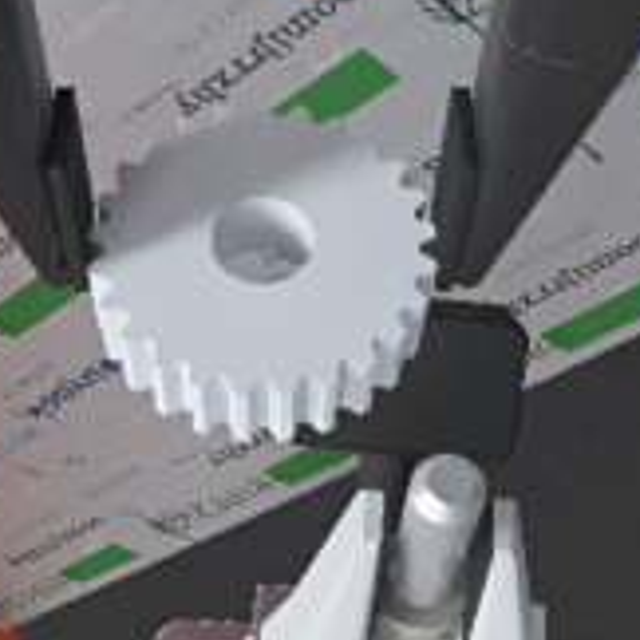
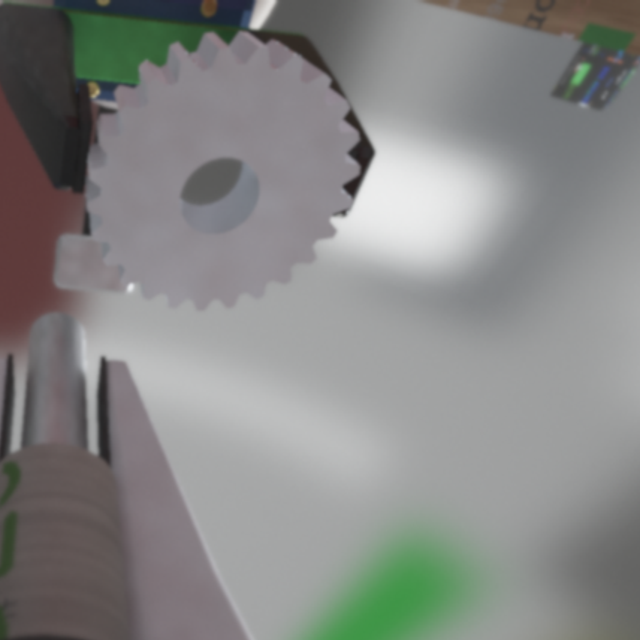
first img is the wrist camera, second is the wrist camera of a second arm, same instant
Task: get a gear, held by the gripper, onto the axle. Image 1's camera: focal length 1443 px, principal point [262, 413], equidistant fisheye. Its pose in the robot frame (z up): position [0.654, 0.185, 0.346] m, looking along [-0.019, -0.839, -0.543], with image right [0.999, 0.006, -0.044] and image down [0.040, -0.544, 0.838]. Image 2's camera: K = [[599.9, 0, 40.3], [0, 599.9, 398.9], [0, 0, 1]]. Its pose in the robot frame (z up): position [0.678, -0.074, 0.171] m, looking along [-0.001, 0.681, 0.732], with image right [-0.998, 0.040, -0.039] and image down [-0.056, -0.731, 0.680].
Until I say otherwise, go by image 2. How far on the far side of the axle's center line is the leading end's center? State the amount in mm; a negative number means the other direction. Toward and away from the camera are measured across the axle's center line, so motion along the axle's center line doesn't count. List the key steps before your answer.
Leading end at [219, 197], axle at [57, 330]
Gap along the axis ≈ 6.6 mm
Pushed straight on, it lands at [227, 212]
Its miss has a component of 79.3 px closer to the camera
Scale that way ≈ 4.93 px/mm
Offset = 79.3 / 4.93 = 16.1 mm
Answer: -16.1

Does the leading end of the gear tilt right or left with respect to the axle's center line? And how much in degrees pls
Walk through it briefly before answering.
Leading end at [219, 197]
10 mm back along its center line: [209, 177]
If it were straight, that would be at [209, 177]
The difference has a component of 0.0 px left
At about 5.57 px/mm, that's 0.0 / 5.57 = 0.0 mm
Its back end leans asin(0.0 / 10) = 0° that way
Answer: 0°
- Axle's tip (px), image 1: [450, 483]
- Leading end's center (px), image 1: [262, 291]
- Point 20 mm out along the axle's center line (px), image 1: [469, 420]
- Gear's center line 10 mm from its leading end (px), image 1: [262, 253]
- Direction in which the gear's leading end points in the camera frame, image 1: [0.00, 0.44, 0.90]
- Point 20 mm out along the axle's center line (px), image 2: [58, 279]
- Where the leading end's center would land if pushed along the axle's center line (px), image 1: [262, 315]

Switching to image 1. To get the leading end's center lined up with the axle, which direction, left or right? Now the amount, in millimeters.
Right, 29.1 mm

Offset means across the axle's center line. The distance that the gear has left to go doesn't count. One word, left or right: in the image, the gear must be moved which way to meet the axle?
right
